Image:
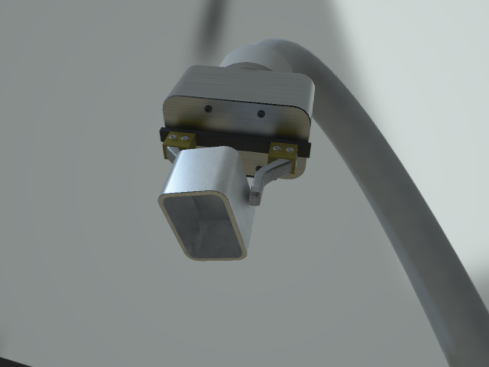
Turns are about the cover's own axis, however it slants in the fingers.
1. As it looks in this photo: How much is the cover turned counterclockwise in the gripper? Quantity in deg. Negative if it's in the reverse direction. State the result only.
13
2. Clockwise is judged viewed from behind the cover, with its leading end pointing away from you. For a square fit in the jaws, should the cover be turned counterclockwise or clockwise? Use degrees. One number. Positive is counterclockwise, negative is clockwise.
13
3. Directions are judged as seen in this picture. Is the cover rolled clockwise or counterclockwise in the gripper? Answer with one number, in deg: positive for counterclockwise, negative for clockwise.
13
